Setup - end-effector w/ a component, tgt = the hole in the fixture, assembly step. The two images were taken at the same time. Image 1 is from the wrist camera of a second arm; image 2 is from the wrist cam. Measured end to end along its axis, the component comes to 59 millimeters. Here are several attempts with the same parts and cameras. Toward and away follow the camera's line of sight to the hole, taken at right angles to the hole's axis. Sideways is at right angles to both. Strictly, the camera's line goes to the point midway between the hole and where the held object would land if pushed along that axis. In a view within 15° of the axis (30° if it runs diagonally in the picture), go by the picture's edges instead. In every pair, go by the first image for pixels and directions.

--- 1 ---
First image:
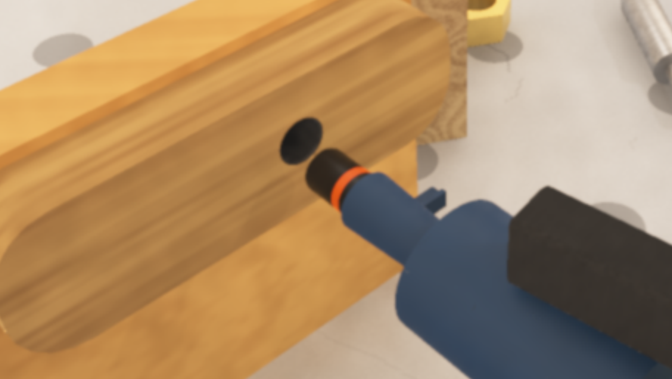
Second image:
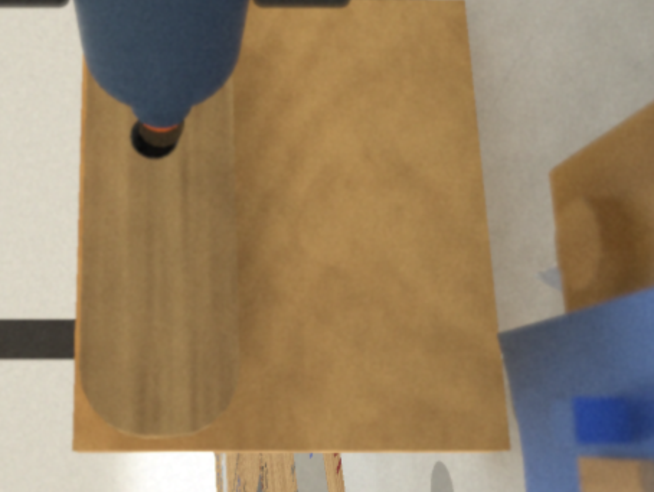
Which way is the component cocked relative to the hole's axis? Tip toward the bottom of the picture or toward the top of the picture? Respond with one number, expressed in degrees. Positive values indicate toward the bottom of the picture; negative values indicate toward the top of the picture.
0
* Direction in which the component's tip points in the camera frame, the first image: [-0.70, -0.49, 0.52]
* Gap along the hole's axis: 6 mm

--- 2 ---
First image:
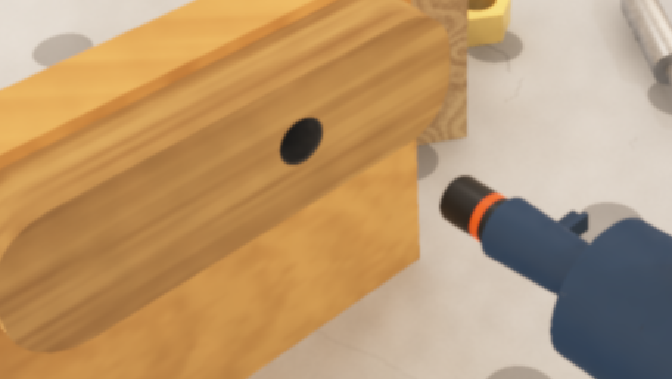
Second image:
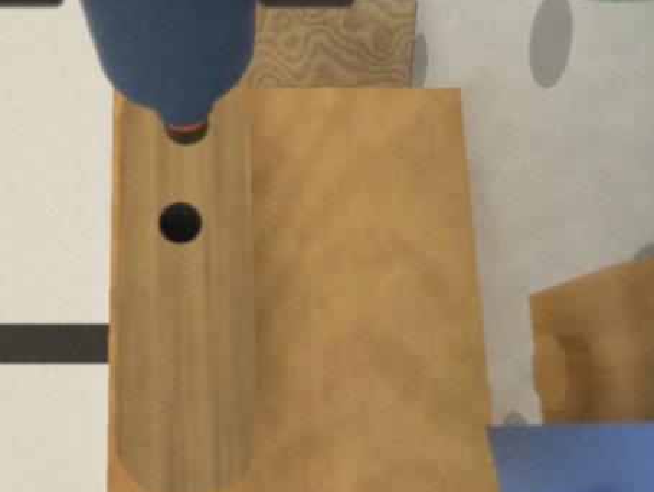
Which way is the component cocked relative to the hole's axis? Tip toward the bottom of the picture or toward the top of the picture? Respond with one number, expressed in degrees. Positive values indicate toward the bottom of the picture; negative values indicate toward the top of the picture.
+3
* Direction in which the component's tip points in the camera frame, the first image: [-0.70, -0.43, 0.58]
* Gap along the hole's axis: 24 mm

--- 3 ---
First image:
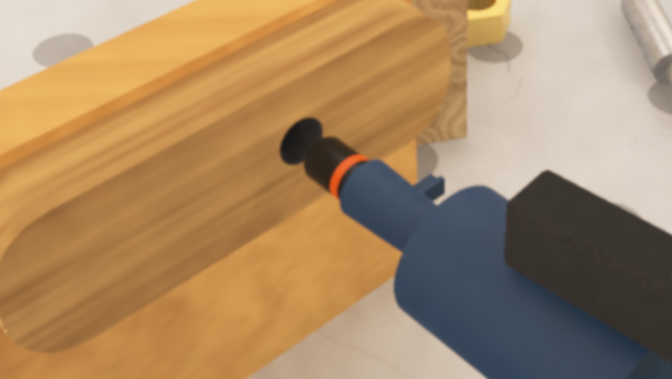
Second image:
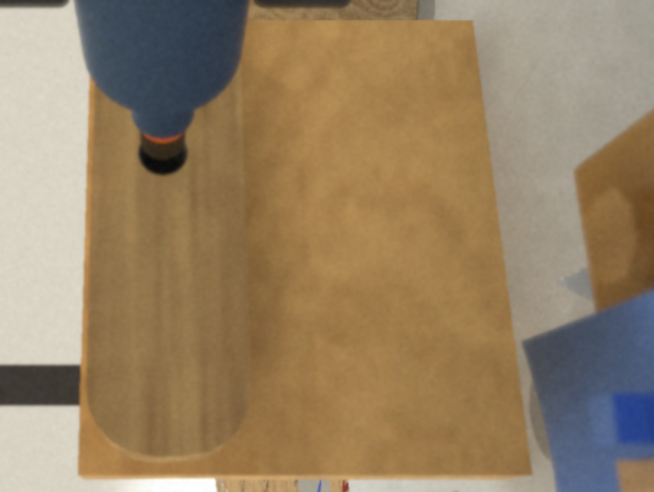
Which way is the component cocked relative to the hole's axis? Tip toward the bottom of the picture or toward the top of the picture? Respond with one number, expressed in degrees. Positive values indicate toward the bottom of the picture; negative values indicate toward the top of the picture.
0
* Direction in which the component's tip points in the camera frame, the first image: [-0.70, -0.48, 0.52]
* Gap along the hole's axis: 5 mm

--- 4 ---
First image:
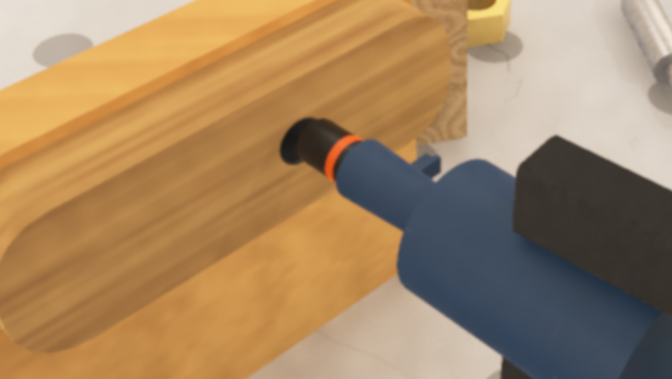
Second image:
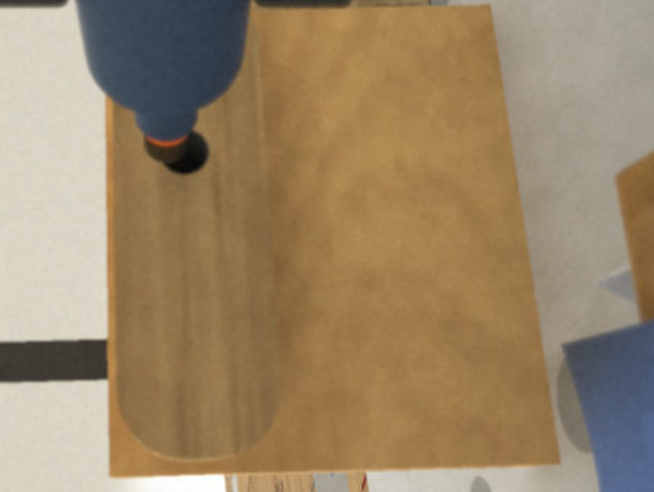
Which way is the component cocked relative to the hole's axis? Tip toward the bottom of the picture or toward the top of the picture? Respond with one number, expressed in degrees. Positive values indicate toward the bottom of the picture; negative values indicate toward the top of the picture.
+3
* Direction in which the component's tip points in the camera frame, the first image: [-0.74, -0.45, 0.50]
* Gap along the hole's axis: 4 mm
